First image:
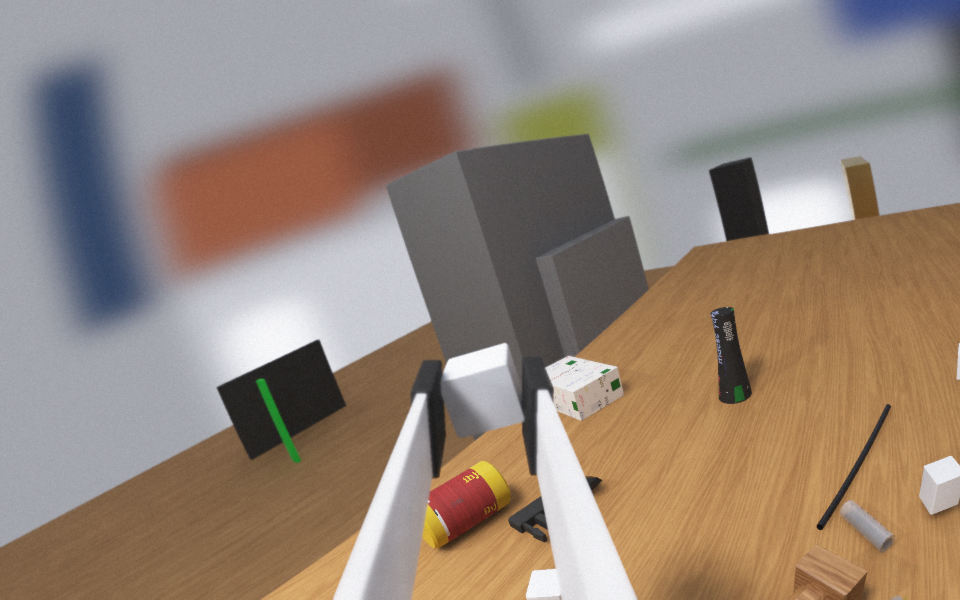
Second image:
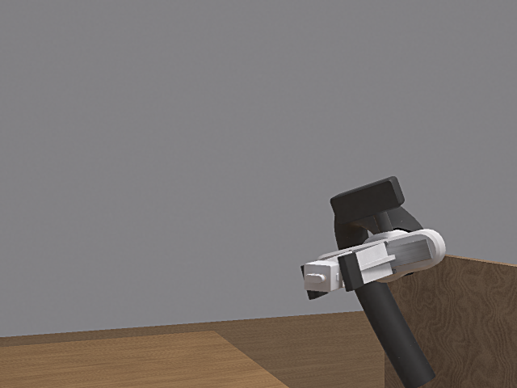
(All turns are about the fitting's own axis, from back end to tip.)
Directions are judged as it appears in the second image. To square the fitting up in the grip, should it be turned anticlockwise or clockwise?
anticlockwise
